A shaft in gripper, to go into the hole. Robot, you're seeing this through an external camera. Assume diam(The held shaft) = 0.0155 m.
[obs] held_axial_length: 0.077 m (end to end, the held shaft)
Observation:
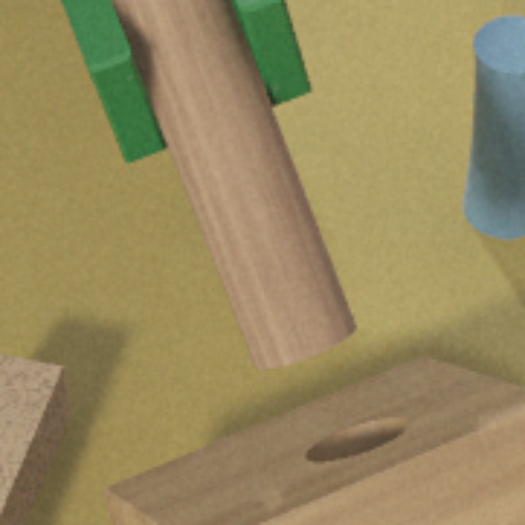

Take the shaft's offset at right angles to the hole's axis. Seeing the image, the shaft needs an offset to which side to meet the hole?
The right
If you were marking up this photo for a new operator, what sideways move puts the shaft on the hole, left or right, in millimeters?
Right, 2.8 mm
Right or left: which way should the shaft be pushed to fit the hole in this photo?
It should be pushed to the right.
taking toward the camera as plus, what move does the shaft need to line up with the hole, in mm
-2.8 mm
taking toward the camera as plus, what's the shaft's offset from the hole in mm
+2.8 mm
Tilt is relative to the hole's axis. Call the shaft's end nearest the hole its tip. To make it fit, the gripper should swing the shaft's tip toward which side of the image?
Left
